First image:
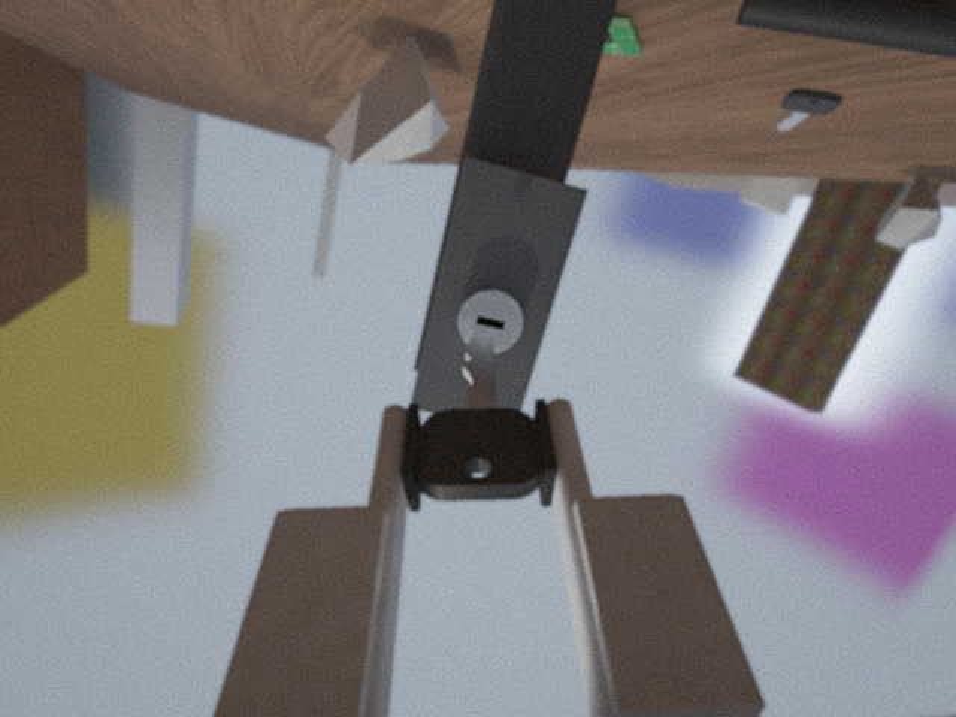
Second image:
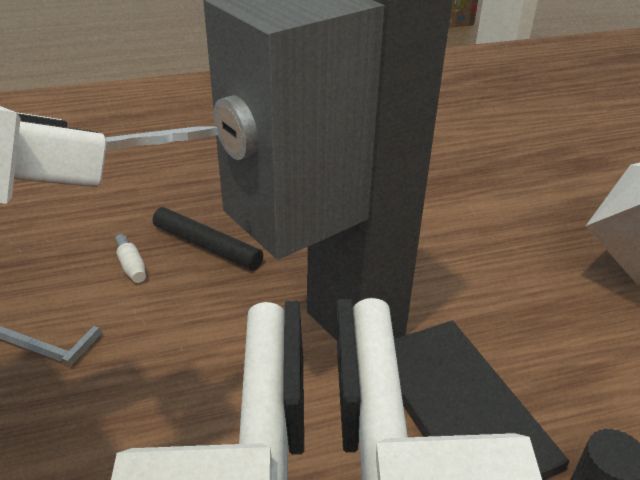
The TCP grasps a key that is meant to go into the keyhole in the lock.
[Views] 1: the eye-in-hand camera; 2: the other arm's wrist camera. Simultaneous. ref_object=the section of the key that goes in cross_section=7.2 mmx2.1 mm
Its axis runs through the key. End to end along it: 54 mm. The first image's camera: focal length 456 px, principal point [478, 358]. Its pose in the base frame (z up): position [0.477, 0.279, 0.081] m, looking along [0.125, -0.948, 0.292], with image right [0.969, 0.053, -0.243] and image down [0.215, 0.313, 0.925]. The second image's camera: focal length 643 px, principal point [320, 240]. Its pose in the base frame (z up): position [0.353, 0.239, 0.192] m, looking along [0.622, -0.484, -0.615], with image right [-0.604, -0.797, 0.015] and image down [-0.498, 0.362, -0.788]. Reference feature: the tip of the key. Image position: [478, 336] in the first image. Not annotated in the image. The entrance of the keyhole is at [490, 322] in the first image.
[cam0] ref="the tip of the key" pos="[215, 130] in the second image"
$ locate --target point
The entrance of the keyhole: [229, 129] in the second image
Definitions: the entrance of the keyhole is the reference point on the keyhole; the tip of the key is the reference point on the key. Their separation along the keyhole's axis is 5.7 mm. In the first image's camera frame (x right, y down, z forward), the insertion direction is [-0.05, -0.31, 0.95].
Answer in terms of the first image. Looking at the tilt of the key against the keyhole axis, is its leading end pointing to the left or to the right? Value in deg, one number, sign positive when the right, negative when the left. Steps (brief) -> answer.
Leading end at [478, 336]
50 mm back along its center line: [478, 476]
If it were straight, that would be at [496, 426]
The difference has a component of 17.6 px to the left
At about 6.56 px/mm, that's 17.6 / 6.56 = 2.7 mm
Its tail end leans asin(2.7 / 50) = 3° that way, so its leading end points to the right
Final answer: 3
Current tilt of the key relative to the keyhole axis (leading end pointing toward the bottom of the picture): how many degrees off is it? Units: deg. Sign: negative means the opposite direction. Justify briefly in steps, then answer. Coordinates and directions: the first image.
Leading end at [478, 336]
50 mm back along its center line: [478, 476]
If it were straight, that would be at [496, 426]
The difference has a component of 52.6 px toward the bottom of the picture
At about 5.82 px/mm, that's 52.6 / 5.82 = 9.0 mm
Its tail end leans asin(9.0 / 50) = 10° that way, so its leading end points toward the top of the picture
Final answer: -10
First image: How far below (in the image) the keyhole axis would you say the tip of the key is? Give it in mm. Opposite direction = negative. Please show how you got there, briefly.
Leading end at [478, 336], keyhole at [490, 322]
Gap along the axis ≈ 5.7 mm
Pushed straight in, it lands at [477, 330]
Its miss has a component of 7.5 px toward the bottom of the picture
Scale that way ≈ 3.69 px/mm
Offset = 7.5 / 3.69 = 2.0 mm
Final answer: 2.0
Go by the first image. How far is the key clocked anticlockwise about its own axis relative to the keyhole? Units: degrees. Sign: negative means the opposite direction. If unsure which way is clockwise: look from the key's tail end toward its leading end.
16
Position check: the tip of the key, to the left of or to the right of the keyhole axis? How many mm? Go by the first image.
Left, 3.5 mm
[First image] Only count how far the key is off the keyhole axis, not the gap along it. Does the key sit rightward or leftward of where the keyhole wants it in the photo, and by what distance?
Leftward, 3.5 mm
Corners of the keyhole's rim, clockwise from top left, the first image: [477, 315], [505, 321], [503, 330], [475, 323]
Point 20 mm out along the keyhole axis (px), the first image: [497, 344]
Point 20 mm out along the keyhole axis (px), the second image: [162, 151]
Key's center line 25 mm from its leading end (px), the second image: [125, 141]
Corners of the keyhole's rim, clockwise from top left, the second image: [222, 120], [236, 131], [236, 139], [222, 128]
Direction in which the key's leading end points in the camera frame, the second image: [0.77, -0.21, 0.60]
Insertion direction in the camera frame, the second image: [0.80, -0.36, 0.48]
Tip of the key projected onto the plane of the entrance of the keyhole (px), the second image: [234, 124]
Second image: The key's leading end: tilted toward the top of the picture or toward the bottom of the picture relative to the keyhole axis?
Down
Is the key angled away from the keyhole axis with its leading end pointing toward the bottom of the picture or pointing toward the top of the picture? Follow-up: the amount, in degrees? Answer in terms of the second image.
Down, 9 degrees
